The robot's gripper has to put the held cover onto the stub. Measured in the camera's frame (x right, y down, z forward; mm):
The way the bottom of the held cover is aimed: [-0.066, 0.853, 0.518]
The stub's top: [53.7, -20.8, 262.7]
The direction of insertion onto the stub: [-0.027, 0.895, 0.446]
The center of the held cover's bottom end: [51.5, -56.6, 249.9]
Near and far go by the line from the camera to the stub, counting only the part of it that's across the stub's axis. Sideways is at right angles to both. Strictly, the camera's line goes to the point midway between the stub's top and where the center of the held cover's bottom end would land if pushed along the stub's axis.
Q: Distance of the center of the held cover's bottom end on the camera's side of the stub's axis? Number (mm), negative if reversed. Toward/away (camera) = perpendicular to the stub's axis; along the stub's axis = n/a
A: -3.7

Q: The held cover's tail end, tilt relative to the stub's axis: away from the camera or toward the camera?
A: toward

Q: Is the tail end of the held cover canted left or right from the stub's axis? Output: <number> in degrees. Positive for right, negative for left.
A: 3.2

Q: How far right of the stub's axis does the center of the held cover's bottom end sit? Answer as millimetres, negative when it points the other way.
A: -4.1
